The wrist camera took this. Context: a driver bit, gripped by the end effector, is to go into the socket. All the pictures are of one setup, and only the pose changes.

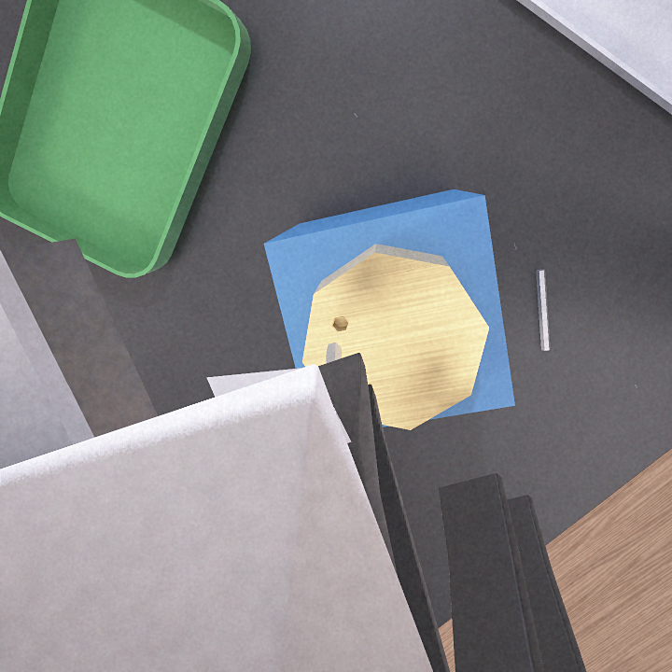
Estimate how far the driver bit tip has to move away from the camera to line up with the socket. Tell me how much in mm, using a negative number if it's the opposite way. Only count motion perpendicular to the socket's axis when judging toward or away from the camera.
-1.6
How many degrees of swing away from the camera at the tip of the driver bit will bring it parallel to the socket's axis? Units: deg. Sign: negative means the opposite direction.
-3
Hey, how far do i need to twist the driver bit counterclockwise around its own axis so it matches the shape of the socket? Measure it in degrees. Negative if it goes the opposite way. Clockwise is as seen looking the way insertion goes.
-5
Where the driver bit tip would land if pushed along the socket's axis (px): (339, 328)
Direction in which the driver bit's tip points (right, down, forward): [0.01, -0.25, 0.97]

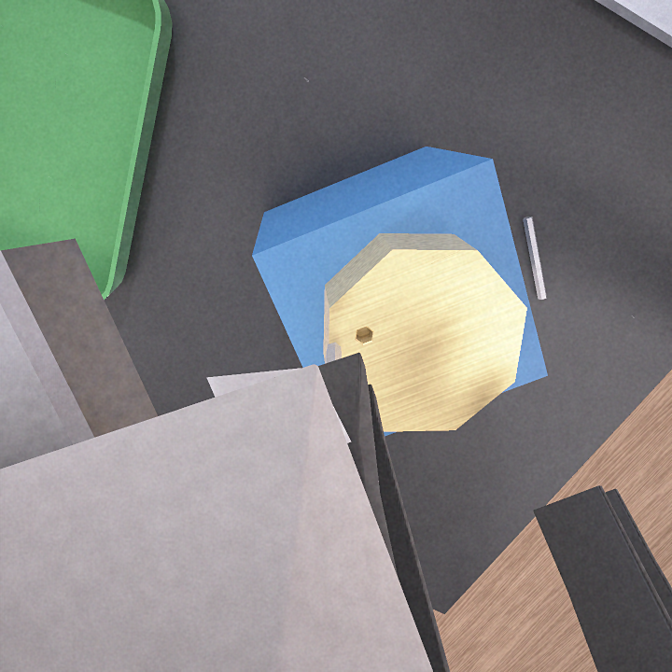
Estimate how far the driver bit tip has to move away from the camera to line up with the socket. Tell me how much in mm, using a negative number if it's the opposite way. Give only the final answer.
-1.7
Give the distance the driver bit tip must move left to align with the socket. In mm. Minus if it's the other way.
-11.9
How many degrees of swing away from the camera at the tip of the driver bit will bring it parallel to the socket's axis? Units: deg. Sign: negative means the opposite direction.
-8
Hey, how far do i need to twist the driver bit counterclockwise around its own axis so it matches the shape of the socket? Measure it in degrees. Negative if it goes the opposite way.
3
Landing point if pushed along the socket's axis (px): (333, 348)
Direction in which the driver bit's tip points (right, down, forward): [0.01, -0.25, 0.97]

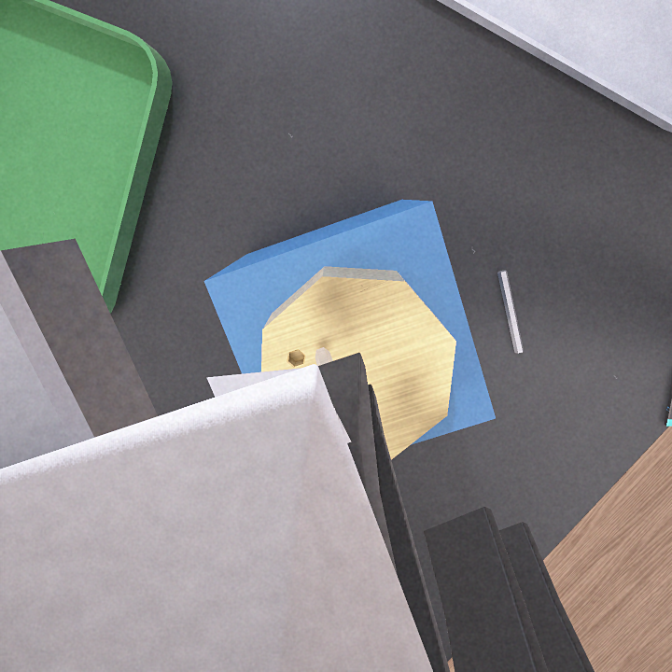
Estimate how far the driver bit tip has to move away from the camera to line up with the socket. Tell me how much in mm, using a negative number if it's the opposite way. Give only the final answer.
5.2
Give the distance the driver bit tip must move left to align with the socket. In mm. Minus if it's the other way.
9.0
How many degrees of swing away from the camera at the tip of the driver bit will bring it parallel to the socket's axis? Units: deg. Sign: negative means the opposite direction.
-4
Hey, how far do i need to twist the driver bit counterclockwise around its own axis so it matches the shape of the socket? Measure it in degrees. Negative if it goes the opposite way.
0
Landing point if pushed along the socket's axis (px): (322, 349)
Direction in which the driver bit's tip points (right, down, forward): [-0.10, -0.21, 0.97]

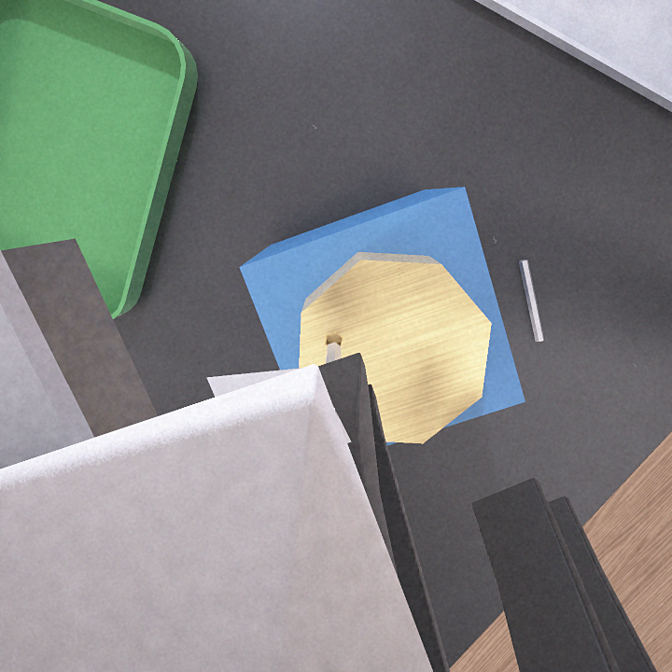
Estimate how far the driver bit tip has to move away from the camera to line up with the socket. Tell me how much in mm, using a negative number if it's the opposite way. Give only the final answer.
0.0
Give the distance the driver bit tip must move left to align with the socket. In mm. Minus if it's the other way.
0.0
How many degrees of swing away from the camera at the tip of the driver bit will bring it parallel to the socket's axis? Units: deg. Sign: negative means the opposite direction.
0
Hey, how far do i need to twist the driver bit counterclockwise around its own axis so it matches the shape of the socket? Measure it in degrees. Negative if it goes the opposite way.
0
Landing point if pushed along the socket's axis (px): (334, 341)
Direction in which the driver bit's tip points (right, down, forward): [0.01, -0.25, 0.97]

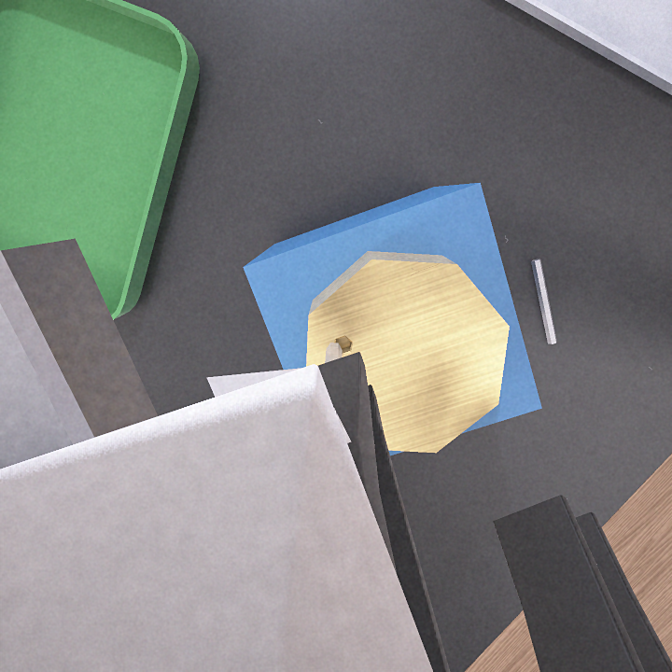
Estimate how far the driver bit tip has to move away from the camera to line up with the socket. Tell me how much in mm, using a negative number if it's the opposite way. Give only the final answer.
-1.3
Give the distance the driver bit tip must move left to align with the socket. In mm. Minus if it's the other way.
-3.2
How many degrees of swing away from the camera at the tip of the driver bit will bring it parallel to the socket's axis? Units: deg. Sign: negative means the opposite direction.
0
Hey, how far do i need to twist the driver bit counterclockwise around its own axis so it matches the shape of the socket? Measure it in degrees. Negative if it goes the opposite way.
23
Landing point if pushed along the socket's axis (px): (334, 349)
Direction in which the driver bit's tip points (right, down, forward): [0.01, -0.25, 0.97]

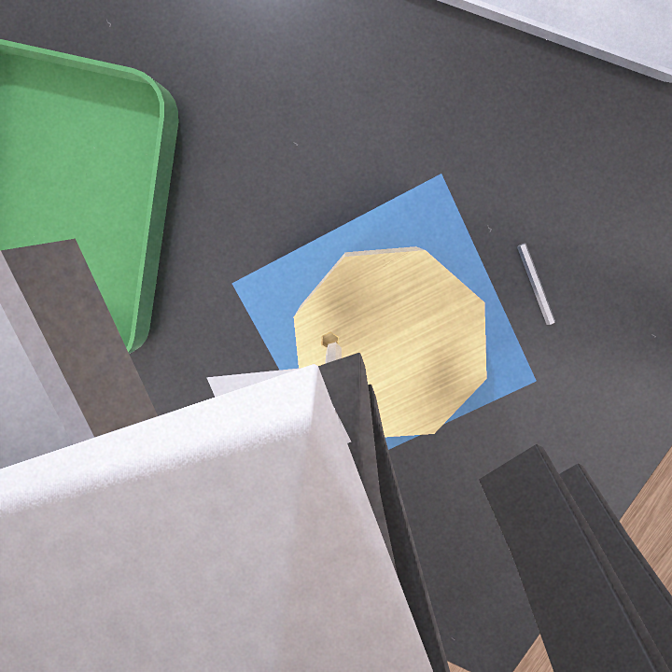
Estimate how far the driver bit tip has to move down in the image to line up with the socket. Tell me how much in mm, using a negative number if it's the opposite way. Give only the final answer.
-0.4
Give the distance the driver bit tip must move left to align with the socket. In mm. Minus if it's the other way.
1.7
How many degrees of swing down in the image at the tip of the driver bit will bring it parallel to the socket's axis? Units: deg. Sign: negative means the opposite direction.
3
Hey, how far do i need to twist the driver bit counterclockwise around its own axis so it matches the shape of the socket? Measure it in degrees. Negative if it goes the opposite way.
12
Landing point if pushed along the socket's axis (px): (334, 342)
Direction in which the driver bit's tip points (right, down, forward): [0.01, -0.25, 0.97]

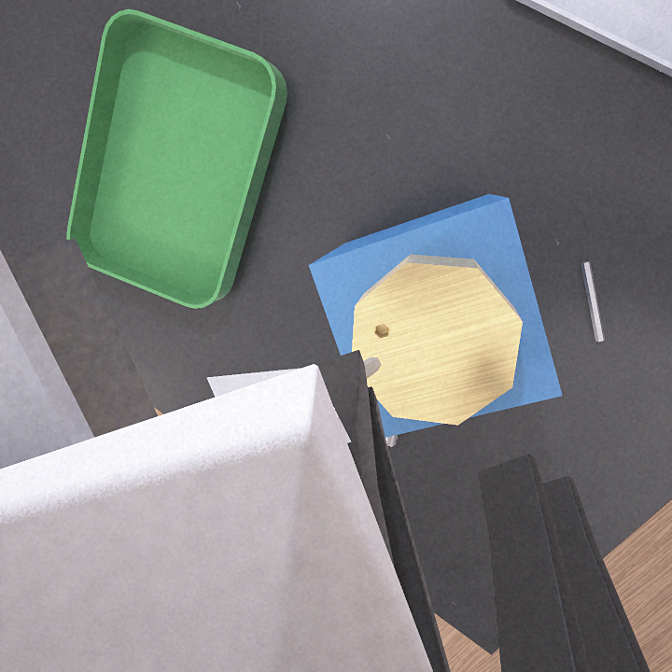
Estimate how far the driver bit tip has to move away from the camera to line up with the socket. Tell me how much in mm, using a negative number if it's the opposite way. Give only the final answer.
1.8
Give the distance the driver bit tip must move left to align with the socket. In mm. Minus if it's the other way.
1.8
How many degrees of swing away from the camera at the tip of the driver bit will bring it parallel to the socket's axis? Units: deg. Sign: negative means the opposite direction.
-3
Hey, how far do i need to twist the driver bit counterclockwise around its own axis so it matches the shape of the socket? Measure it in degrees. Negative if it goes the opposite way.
18
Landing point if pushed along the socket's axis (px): (387, 329)
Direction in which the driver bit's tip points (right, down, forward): [0.35, -0.15, 0.92]
